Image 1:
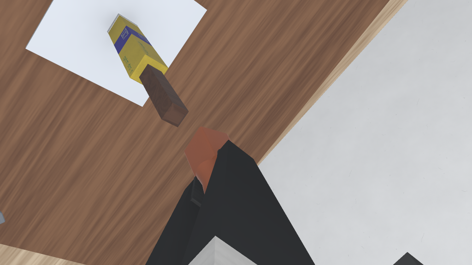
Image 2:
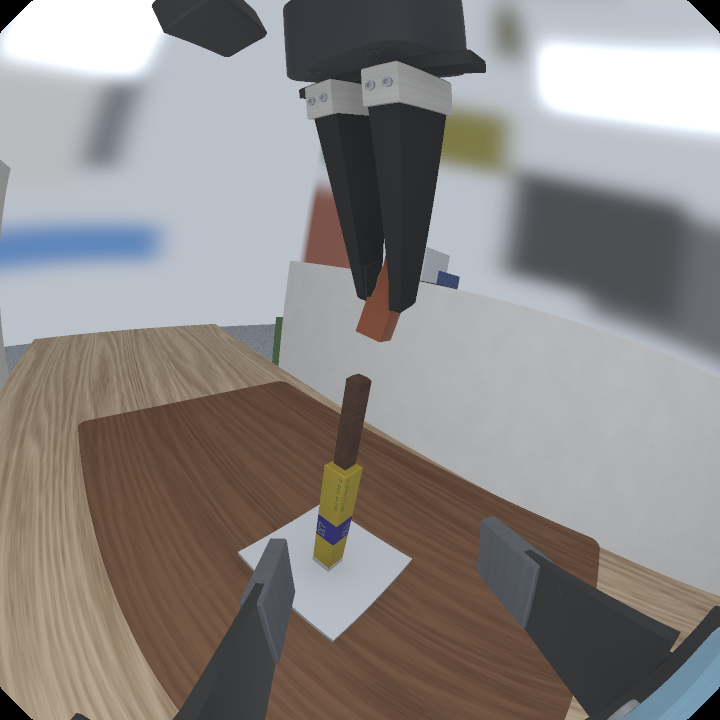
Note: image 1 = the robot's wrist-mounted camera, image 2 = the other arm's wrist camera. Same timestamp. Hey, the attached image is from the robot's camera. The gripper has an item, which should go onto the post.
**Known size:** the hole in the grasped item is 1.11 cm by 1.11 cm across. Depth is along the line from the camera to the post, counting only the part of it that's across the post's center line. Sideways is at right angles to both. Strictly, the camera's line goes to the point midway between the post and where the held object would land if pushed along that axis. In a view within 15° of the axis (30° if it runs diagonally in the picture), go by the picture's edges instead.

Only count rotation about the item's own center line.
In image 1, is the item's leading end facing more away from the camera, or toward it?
away
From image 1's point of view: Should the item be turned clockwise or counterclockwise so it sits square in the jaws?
clockwise
